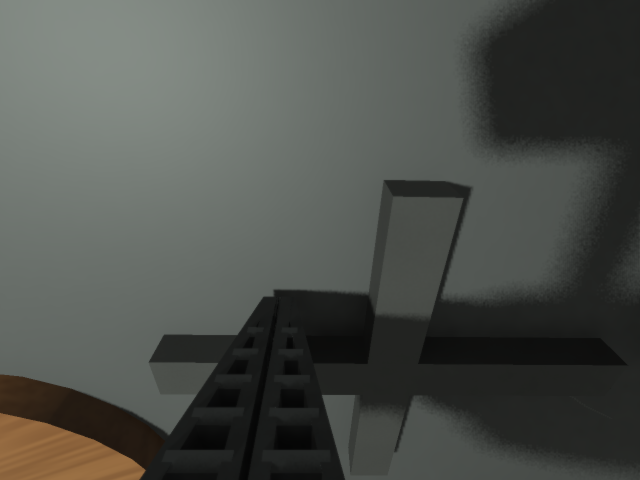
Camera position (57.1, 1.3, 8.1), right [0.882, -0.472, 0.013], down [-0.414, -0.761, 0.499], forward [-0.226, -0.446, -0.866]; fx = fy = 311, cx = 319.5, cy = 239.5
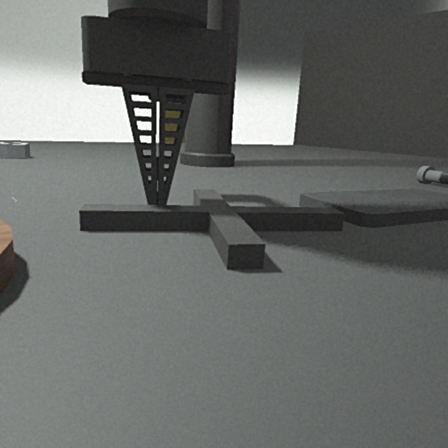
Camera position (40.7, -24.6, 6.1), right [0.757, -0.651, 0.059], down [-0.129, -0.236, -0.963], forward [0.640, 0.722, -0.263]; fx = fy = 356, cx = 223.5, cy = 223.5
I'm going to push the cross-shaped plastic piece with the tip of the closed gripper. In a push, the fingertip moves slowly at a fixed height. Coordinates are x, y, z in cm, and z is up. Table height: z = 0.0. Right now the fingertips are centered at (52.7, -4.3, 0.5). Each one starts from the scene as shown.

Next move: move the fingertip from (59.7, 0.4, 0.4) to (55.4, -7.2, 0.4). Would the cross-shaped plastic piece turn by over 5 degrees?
No

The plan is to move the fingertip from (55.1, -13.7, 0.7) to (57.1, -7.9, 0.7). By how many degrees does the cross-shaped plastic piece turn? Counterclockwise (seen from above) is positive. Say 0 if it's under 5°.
20

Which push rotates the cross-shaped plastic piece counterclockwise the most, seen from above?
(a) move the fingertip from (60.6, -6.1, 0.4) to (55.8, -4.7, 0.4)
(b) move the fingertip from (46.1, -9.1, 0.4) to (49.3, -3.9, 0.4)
(a)

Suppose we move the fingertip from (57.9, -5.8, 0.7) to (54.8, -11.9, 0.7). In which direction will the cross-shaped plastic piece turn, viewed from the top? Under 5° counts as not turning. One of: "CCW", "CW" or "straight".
CW

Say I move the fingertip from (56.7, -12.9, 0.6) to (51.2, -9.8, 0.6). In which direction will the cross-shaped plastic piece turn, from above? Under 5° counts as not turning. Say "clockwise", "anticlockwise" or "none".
clockwise

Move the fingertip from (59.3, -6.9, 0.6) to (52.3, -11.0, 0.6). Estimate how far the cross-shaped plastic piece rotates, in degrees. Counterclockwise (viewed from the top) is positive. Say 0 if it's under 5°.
-28

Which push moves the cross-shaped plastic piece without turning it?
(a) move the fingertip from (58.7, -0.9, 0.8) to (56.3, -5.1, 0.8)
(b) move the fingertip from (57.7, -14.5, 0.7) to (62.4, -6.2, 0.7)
(a)

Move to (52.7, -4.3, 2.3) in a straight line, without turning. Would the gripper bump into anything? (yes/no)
no

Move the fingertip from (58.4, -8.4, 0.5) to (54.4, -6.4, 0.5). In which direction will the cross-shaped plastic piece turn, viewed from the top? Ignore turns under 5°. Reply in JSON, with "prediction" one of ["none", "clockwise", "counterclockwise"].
{"prediction": "counterclockwise"}

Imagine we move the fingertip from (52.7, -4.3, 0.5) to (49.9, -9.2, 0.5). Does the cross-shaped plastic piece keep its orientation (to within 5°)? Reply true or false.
false
